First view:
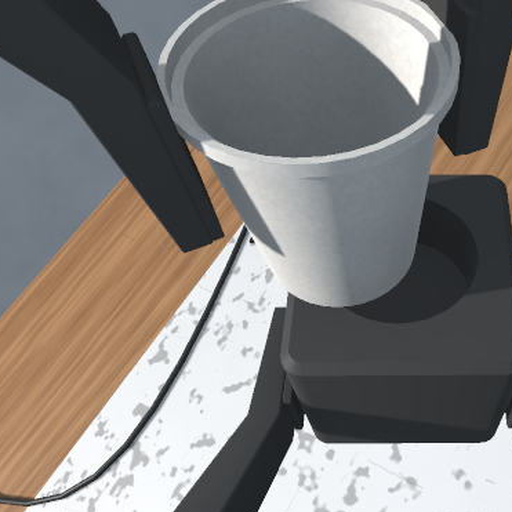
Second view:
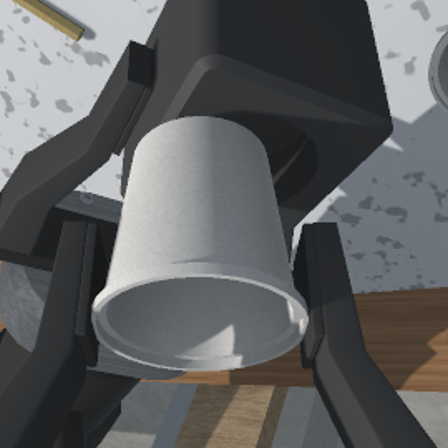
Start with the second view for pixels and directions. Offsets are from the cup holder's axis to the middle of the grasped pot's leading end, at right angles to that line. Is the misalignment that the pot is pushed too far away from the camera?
No

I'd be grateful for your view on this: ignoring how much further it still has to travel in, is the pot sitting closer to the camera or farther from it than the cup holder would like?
closer

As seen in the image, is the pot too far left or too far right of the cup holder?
Too far left
